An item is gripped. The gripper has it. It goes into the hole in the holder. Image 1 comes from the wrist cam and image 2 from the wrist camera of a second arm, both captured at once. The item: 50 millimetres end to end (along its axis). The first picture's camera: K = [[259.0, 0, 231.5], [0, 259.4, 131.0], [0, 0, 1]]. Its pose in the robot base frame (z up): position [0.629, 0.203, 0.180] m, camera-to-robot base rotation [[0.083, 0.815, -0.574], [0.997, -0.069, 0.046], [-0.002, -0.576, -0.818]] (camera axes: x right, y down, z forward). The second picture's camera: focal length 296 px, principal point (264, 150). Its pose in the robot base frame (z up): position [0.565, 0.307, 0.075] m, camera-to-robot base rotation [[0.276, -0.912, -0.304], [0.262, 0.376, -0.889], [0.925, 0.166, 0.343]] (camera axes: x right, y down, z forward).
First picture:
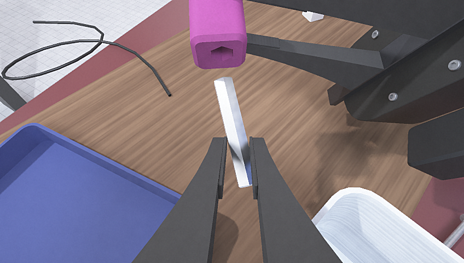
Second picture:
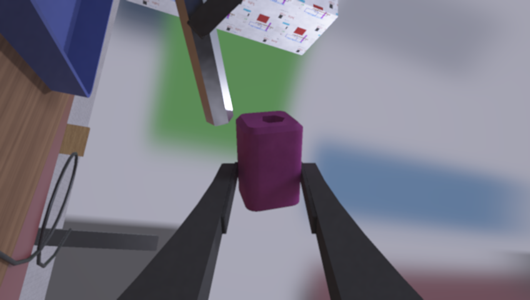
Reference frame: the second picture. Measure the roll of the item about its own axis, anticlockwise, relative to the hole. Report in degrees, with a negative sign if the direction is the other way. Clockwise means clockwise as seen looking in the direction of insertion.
-2
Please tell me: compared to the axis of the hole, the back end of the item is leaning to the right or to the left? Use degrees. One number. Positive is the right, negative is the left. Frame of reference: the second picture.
-7
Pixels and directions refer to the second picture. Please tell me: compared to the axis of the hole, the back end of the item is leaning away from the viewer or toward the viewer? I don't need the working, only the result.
Toward
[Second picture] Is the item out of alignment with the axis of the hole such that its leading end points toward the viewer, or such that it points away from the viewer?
Away
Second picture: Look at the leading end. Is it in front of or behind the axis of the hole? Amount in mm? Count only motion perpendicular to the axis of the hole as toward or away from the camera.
In front, 4 mm
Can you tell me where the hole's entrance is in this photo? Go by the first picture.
(222, 53)
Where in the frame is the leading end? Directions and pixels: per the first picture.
(222, 80)
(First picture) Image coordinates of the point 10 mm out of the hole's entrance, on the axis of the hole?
(223, 75)
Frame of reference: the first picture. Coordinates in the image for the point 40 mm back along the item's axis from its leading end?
(242, 163)
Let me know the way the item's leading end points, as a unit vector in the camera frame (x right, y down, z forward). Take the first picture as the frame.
[-0.23, -0.96, 0.15]
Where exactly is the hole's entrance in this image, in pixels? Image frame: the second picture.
(272, 118)
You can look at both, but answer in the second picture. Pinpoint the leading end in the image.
(220, 120)
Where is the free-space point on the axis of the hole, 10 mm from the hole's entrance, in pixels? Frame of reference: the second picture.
(272, 91)
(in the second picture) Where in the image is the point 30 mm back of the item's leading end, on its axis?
(200, 30)
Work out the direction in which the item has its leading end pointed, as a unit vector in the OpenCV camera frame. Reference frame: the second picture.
[0.12, 0.82, 0.56]
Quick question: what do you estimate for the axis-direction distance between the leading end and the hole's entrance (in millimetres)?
1 mm
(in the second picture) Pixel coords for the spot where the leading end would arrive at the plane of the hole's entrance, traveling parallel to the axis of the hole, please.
(220, 123)
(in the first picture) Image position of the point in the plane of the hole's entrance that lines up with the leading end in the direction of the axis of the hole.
(222, 78)
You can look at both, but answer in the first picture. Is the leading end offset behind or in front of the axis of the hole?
Behind
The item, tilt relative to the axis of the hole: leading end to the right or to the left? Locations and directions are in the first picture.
Left
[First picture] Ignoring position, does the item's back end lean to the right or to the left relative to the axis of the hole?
Right
